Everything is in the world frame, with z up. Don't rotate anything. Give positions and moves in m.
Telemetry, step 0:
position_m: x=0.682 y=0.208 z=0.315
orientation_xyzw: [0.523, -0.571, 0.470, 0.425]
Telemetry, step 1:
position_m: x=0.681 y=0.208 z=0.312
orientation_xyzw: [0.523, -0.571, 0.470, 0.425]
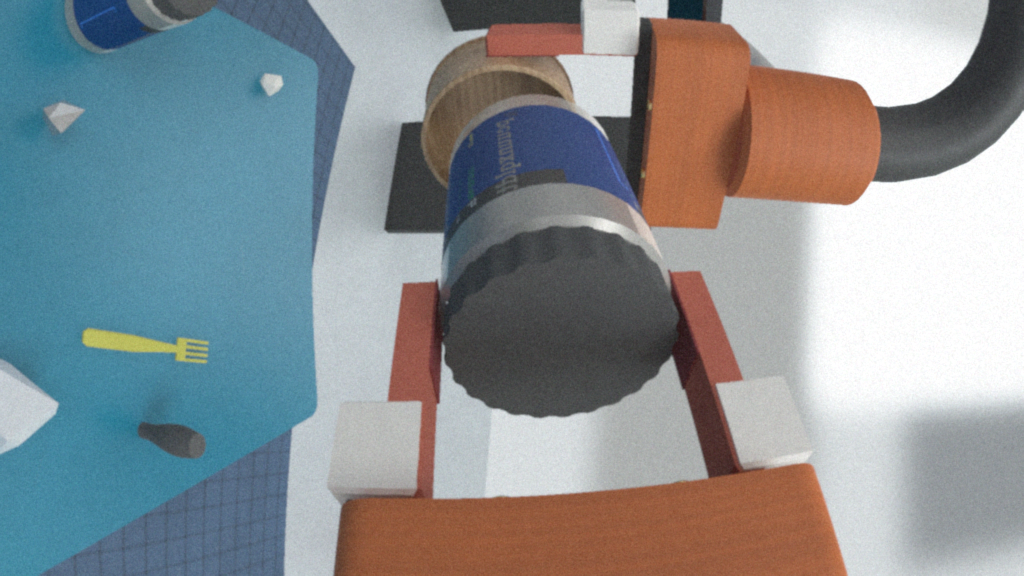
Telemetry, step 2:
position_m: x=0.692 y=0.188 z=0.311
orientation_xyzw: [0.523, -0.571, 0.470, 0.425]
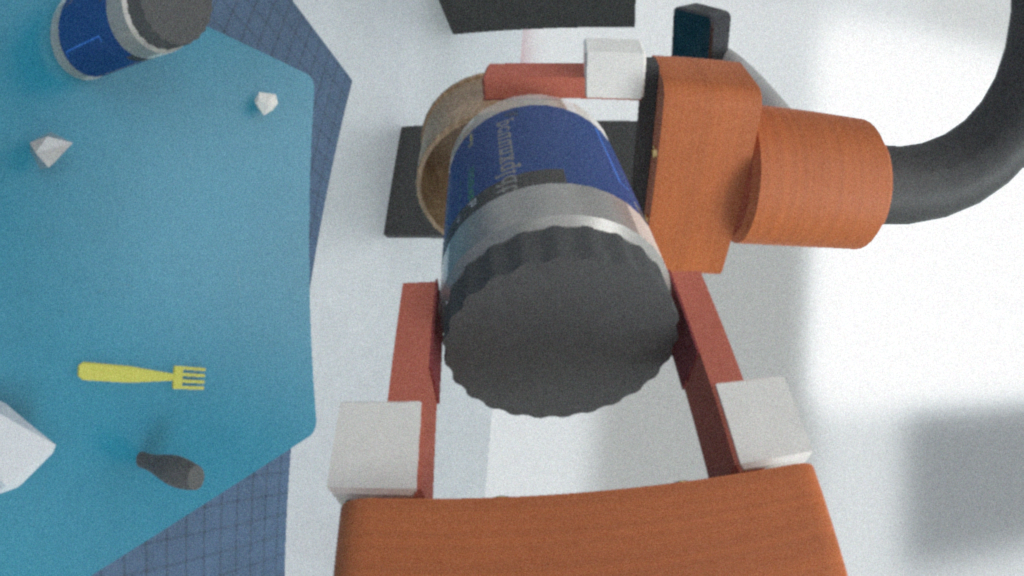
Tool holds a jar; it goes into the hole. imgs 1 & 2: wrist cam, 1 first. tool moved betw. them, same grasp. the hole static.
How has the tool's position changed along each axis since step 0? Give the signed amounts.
x=0.010 y=-0.020 z=-0.004
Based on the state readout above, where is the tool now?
x=0.692 y=0.188 z=0.311
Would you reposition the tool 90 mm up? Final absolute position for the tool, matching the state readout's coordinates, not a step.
x=0.692 y=0.188 z=0.401
